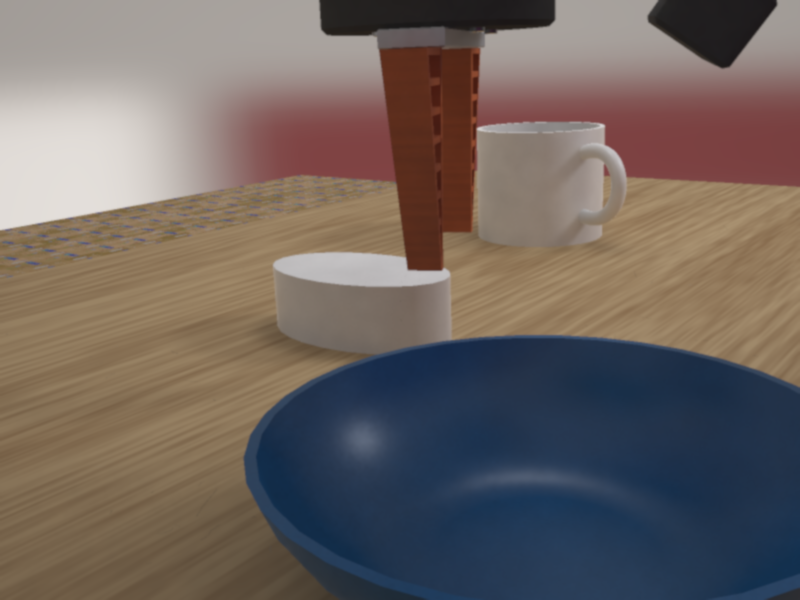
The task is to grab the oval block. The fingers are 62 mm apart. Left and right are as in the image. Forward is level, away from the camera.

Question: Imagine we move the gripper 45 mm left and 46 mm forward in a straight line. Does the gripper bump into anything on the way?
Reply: No.
